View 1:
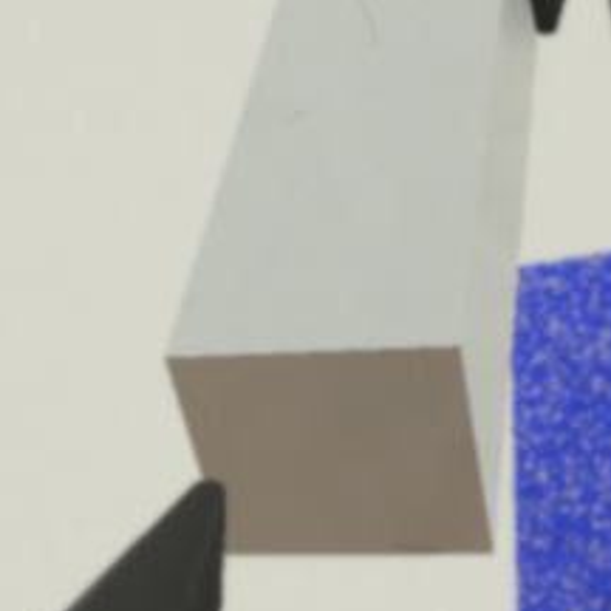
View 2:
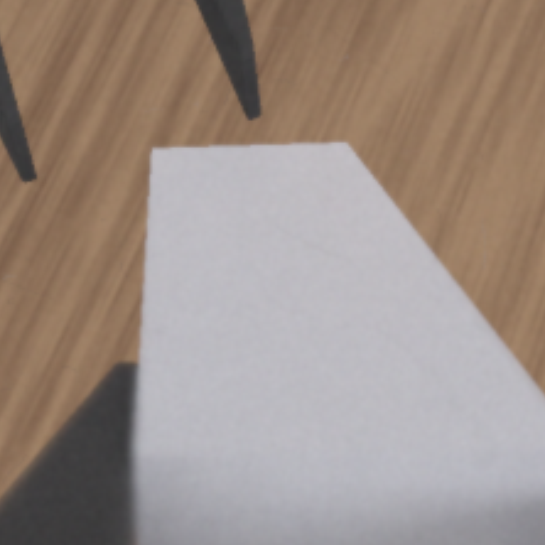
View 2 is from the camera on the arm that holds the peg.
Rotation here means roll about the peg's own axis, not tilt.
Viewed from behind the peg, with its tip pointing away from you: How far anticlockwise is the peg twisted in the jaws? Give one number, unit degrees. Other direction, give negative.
+4
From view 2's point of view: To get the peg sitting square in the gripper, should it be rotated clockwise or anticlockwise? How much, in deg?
clockwise, 4°
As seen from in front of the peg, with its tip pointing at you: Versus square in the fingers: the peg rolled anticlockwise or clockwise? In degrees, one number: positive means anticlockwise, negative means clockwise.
-4
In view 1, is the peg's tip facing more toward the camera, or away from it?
toward
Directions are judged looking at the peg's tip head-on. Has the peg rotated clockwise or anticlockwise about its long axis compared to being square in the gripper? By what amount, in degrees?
clockwise, 4°
